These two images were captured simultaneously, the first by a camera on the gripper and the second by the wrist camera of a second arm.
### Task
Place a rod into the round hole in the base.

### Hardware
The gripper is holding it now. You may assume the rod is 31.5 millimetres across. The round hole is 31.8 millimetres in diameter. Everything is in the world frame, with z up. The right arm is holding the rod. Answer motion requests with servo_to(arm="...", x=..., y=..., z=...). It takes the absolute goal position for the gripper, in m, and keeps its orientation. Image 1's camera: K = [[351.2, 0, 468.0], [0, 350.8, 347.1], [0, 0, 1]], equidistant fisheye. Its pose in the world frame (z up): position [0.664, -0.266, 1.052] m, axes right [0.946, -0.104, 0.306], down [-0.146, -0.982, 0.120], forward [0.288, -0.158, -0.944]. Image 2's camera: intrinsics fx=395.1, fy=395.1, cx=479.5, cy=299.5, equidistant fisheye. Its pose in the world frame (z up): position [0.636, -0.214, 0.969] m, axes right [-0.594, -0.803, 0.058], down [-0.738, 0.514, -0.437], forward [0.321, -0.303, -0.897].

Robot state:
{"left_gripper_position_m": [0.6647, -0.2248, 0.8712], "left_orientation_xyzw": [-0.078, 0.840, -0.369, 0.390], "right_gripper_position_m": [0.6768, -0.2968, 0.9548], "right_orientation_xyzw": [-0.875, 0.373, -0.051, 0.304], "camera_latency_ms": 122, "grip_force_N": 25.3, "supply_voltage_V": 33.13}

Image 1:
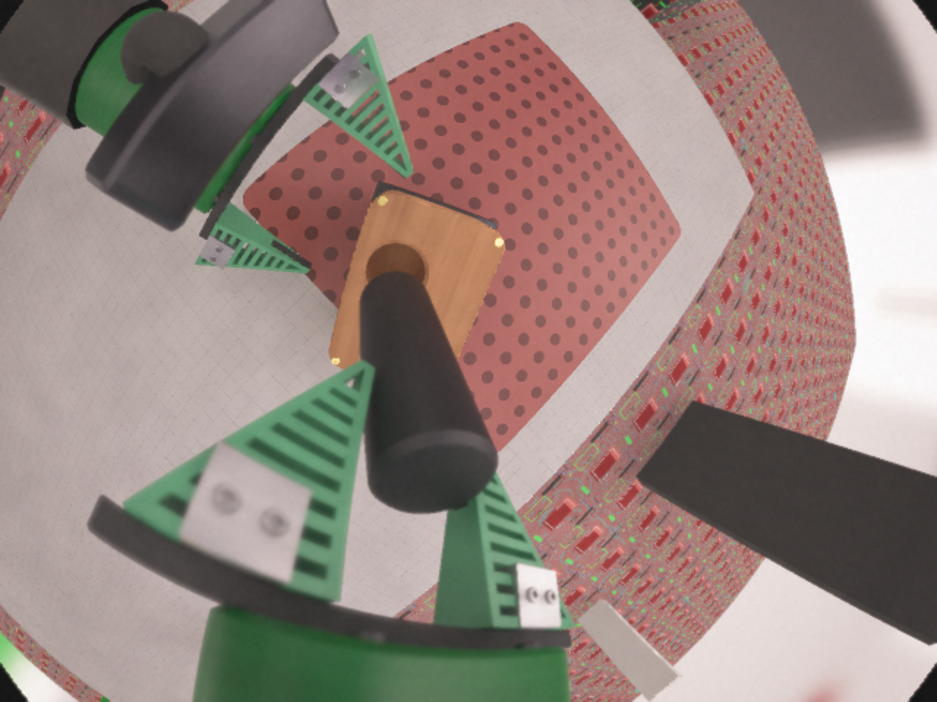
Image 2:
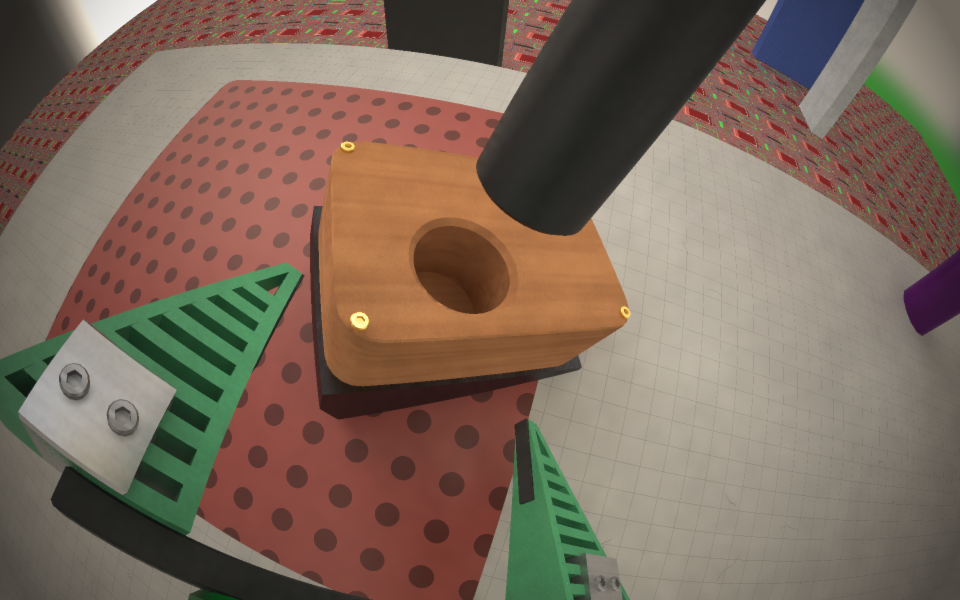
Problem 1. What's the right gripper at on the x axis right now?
0.6768 m
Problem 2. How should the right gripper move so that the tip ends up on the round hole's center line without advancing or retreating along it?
servo_to(arm="right", x=0.6773, y=-0.2920, z=0.9566)
